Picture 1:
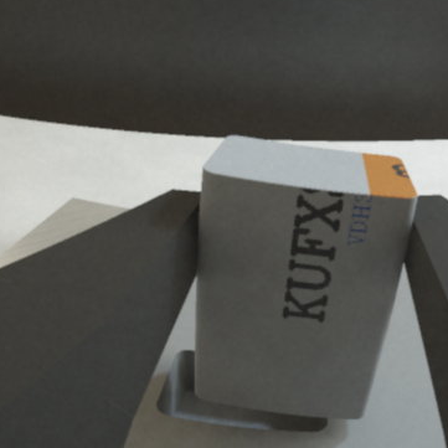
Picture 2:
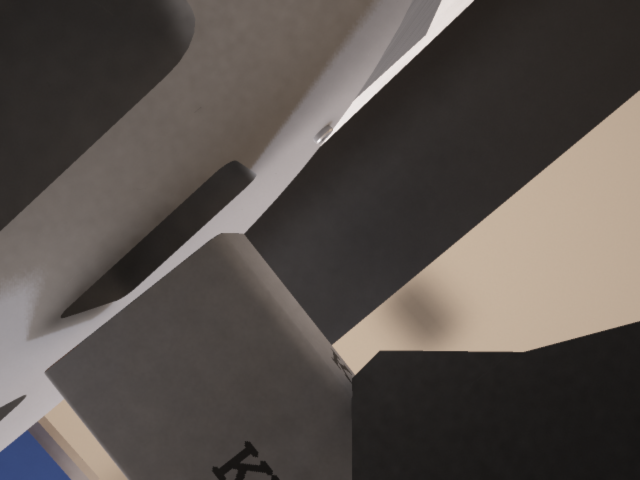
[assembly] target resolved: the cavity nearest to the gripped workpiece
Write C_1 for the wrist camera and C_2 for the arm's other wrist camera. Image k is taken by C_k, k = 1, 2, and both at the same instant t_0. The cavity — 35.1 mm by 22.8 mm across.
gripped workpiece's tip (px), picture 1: (283, 378)
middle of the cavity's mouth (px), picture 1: (245, 389)
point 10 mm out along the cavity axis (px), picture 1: (244, 359)
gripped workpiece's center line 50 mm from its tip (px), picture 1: (311, 171)
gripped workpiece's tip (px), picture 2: (155, 295)
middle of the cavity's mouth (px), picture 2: (169, 238)
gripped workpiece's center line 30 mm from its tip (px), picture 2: (266, 436)
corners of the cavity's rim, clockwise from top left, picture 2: (52, 322), (231, 157), (259, 175), (124, 298)
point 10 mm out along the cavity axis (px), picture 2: (209, 283)
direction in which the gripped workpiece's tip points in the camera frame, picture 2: [-0.62, -0.78, 0.00]
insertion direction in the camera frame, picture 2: [-0.67, -0.75, 0.01]
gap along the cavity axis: 5.4 mm
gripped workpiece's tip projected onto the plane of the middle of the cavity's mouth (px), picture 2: (133, 271)
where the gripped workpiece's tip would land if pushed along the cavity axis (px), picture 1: (282, 394)
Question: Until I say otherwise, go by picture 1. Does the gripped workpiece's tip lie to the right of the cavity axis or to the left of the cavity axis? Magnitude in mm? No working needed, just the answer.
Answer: right, 8.0 mm
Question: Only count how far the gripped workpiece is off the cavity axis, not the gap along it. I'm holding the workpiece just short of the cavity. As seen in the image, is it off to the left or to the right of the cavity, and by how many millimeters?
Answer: To the right, 8.0 mm
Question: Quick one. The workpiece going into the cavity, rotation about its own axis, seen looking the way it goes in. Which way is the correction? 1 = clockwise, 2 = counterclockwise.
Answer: 2
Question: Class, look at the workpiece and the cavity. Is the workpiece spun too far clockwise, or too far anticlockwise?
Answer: clockwise
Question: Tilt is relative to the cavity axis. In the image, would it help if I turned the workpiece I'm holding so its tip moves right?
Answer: Yes
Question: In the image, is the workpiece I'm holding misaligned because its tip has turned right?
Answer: No
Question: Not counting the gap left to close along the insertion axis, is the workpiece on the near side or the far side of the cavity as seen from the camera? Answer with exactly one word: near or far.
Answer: near
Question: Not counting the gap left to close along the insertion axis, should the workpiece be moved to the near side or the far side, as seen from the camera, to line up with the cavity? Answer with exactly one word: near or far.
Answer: far
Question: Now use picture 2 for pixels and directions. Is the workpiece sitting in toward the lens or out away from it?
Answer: out
